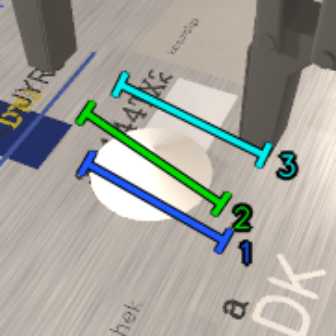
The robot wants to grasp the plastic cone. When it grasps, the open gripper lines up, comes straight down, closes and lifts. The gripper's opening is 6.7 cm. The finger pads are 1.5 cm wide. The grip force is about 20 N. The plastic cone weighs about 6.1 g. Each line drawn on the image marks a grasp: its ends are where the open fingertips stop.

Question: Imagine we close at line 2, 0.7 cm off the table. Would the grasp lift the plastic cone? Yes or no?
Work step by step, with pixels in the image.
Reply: Open fingertips: (85, 112) and (221, 204)
Way in: clear.
The fingers overlap it by 0.5 cm from their tips.
They meet a corner or a slope.
That's too steep for friction to hold.
Answer: No
